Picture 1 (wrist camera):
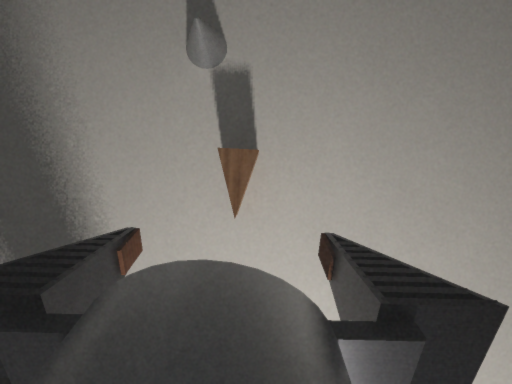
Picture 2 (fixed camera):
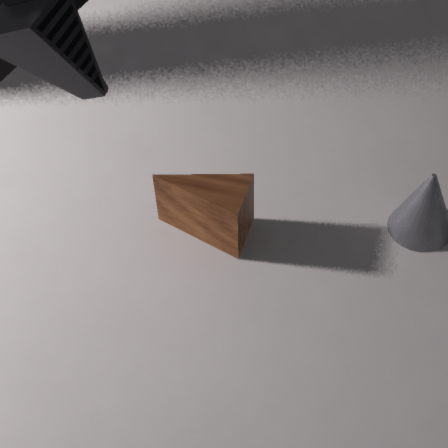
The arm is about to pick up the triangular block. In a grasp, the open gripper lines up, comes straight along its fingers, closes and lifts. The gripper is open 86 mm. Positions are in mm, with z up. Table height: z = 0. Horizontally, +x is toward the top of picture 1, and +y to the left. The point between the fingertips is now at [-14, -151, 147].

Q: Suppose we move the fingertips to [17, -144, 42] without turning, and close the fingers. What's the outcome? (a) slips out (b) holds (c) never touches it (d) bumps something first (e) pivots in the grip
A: a

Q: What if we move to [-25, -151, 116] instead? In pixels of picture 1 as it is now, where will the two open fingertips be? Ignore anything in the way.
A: [163, 246] and [306, 250]

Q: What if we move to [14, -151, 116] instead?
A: [163, 183] and [306, 187]
